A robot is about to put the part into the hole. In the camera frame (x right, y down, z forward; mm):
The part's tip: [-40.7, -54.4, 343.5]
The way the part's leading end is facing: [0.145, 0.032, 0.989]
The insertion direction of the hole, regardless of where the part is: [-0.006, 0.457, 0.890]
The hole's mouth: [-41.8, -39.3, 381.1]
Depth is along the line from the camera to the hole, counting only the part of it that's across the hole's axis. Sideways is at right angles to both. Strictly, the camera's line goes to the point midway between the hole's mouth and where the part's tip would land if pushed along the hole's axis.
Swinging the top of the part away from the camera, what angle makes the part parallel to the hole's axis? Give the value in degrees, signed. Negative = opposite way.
23
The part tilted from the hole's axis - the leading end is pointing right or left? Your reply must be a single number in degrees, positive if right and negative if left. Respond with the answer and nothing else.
13
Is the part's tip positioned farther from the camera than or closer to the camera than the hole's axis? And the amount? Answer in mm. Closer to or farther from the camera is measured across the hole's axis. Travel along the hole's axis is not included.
3.9 mm closer
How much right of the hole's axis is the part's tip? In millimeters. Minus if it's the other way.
0.1
